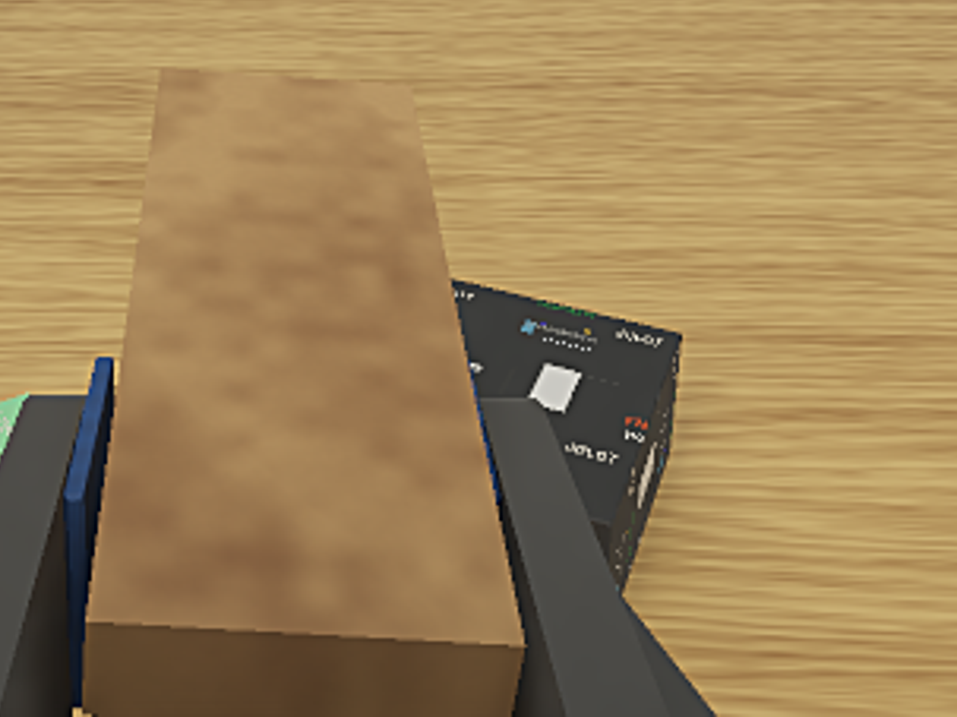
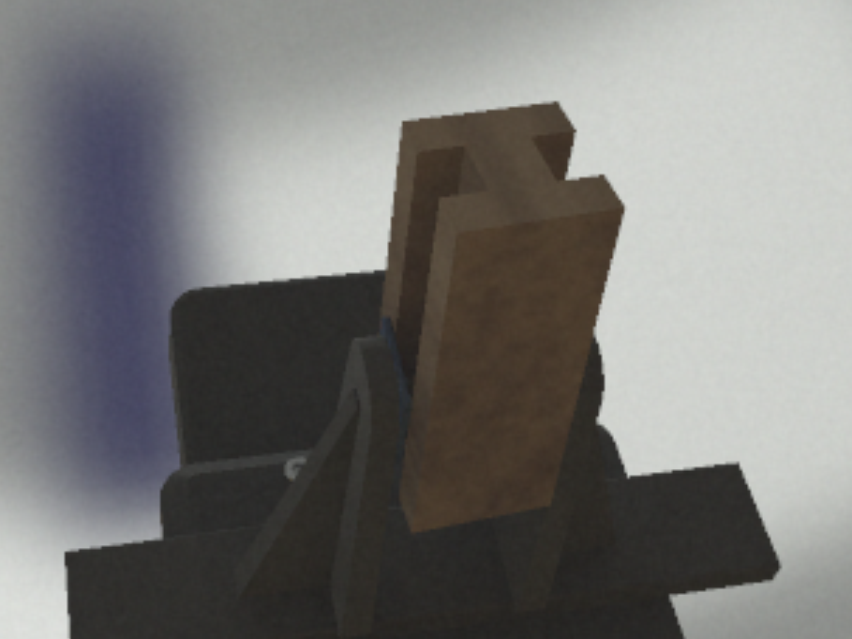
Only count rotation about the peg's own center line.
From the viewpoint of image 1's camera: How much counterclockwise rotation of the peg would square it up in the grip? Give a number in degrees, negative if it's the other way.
4.7

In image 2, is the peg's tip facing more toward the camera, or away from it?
Toward

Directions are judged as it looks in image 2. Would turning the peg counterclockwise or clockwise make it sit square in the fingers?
Clockwise
